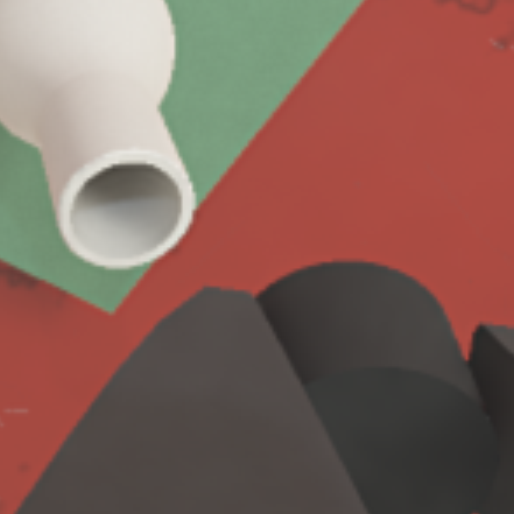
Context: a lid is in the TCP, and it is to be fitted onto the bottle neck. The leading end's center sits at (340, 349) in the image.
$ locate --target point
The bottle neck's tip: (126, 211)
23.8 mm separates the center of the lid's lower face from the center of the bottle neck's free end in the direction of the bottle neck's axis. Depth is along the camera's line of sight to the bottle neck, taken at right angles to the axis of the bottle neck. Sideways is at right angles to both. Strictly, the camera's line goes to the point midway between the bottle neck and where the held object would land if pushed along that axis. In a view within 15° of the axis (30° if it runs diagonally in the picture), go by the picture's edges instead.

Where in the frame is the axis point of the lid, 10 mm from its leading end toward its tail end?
(362, 431)
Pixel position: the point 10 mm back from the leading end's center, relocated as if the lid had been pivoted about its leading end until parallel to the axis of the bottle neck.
(382, 429)
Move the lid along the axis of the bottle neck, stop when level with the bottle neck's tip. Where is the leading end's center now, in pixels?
(263, 204)
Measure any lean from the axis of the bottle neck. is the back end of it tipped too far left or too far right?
left
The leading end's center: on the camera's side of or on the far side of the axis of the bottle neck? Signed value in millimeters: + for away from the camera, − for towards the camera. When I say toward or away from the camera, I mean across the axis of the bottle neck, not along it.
7
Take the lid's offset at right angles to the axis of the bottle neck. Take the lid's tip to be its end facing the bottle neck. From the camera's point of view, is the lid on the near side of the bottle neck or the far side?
The far side.
